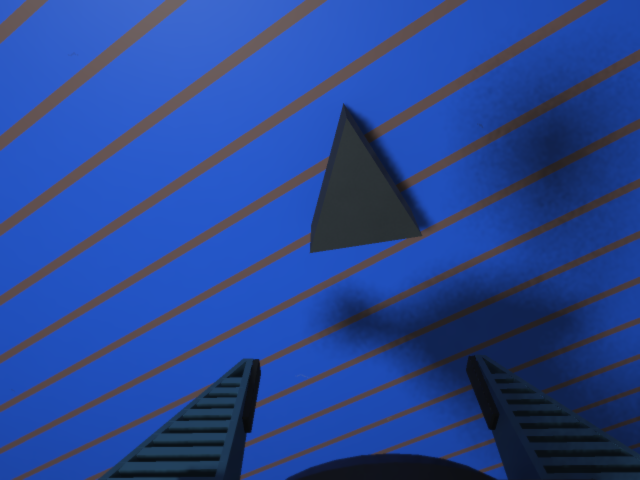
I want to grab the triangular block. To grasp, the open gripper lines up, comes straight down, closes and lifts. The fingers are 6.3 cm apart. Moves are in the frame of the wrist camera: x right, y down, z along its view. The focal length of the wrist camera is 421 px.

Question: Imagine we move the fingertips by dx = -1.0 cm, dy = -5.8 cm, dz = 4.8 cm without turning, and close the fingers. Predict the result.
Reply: It's held firmly, and lifts cleanly.
